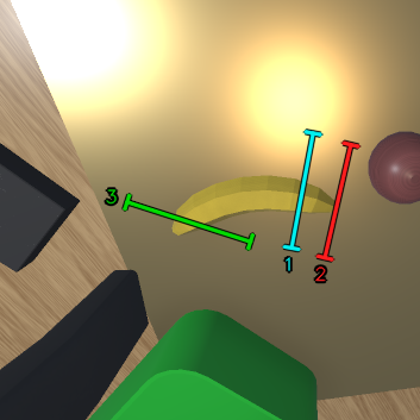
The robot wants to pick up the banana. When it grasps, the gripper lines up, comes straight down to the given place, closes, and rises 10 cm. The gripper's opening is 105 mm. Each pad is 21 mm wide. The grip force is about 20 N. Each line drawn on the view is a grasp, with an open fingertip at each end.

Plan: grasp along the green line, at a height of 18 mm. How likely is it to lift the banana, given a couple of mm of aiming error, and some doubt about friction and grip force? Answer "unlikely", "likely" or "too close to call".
unlikely
